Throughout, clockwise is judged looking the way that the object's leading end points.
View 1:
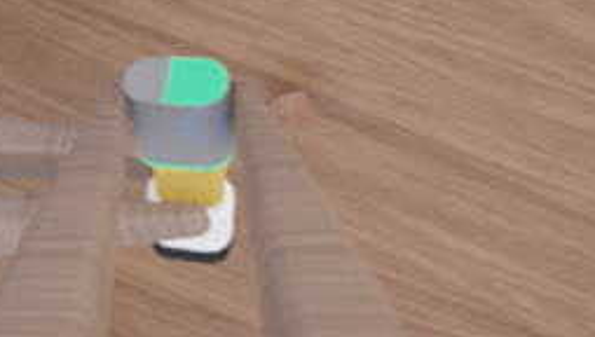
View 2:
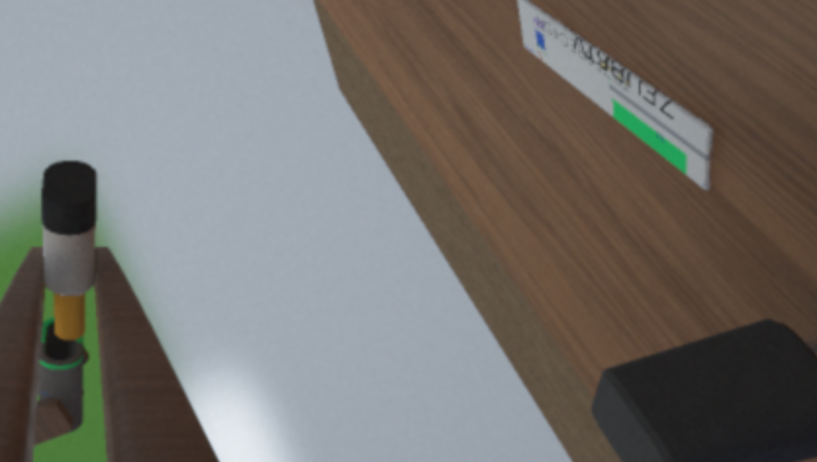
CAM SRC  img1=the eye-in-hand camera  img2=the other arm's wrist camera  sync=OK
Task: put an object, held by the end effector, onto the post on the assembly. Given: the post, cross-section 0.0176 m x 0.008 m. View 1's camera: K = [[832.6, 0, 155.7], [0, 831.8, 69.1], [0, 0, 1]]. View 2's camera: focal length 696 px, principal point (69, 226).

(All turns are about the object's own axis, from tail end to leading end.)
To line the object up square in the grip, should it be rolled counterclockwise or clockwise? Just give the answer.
Counterclockwise
